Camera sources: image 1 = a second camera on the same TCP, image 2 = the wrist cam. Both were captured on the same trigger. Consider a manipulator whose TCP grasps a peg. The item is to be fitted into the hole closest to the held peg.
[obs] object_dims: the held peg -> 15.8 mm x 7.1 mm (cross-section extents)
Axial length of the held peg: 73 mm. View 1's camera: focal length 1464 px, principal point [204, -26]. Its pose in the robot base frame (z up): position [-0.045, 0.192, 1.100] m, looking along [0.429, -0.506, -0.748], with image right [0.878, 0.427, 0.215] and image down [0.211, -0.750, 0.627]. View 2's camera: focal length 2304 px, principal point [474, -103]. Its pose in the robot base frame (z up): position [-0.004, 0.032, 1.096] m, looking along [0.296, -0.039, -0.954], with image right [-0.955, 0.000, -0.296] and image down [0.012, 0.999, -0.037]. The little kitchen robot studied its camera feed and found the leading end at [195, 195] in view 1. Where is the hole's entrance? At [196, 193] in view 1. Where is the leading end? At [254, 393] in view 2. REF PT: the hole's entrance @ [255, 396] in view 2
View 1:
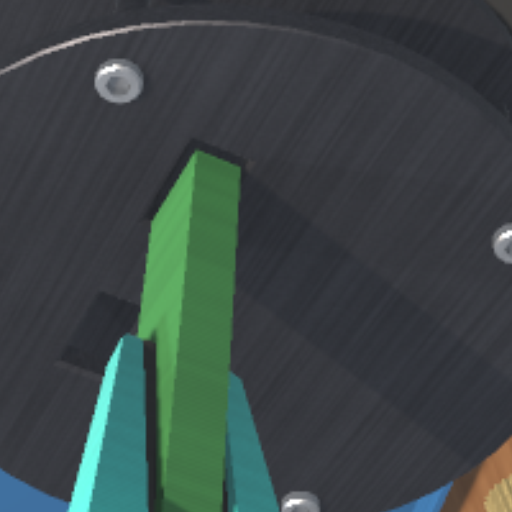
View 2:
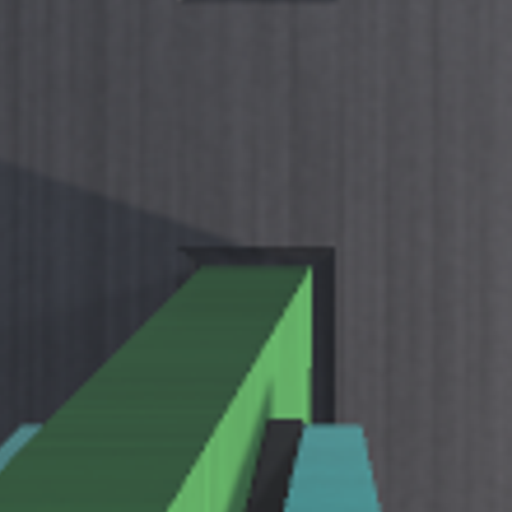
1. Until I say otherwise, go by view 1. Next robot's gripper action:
It's lined up and straight, so slide it straight in.

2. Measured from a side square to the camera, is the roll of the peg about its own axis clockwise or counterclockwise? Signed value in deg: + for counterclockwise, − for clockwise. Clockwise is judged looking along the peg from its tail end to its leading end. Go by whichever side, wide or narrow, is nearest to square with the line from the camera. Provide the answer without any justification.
-21.1
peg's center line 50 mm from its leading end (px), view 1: [169, 475]
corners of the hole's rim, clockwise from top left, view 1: [194, 141], [248, 163], [197, 242], [145, 222]
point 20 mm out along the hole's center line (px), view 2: [220, 461]
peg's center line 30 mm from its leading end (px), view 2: [198, 496]
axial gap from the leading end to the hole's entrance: 0.2 mm
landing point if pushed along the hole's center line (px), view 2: [255, 392]
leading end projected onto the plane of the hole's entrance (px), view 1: [195, 194]

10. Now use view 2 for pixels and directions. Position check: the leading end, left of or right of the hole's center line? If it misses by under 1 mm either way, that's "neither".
neither
